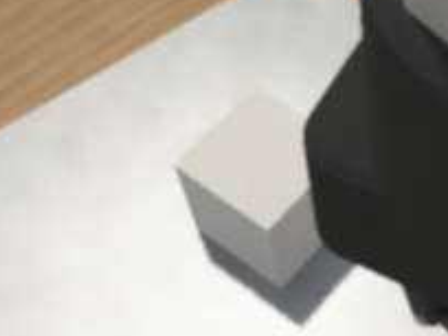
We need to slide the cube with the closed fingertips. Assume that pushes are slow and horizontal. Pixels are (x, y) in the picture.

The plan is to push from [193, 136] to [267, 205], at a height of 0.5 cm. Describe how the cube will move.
It slides along with almost no turn.
